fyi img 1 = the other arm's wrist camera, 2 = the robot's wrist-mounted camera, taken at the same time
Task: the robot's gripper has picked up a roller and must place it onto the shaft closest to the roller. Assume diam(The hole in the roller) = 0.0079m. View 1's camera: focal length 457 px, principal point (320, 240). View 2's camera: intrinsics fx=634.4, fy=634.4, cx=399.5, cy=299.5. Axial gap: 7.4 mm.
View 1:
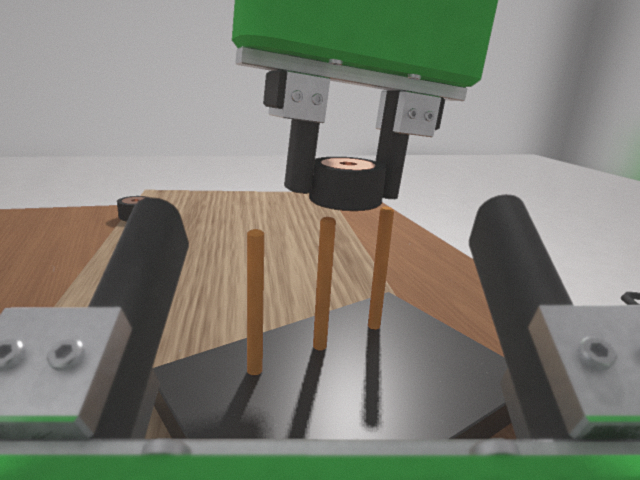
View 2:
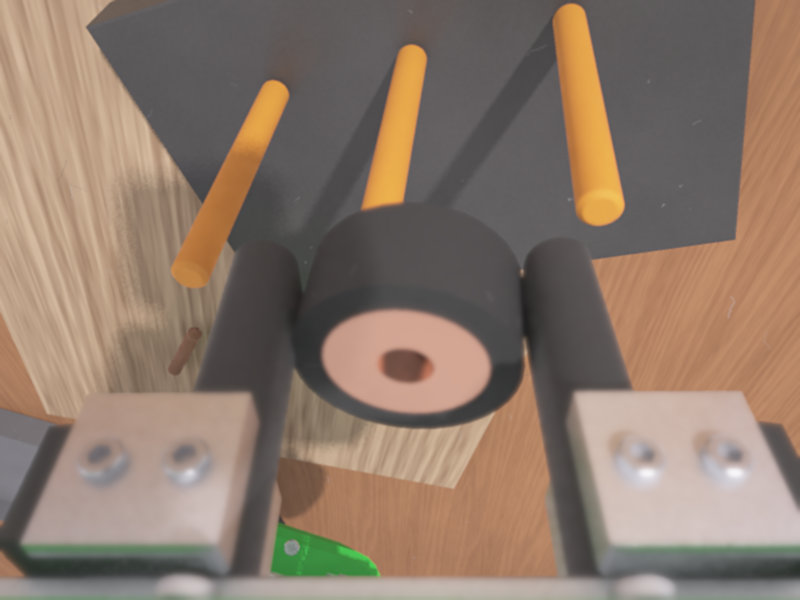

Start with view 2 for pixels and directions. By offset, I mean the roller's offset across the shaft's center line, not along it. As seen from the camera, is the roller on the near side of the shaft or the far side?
near
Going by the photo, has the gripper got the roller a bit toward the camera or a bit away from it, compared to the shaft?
A bit toward the camera, 2 mm.
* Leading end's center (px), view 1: (345, 200)
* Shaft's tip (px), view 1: (328, 218)
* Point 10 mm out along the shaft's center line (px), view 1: (329, 196)
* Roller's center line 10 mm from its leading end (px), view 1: (347, 178)
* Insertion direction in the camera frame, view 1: [-0.06, 0.93, 0.35]
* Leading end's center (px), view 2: (416, 281)
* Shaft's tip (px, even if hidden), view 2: (373, 248)
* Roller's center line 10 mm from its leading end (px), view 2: (410, 330)
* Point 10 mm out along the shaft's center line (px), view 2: (364, 292)
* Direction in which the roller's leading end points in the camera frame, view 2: [0.11, -0.73, 0.67]
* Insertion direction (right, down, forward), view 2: [0.11, -0.73, 0.67]
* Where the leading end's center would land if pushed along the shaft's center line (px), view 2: (420, 248)
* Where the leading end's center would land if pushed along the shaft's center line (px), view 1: (344, 217)
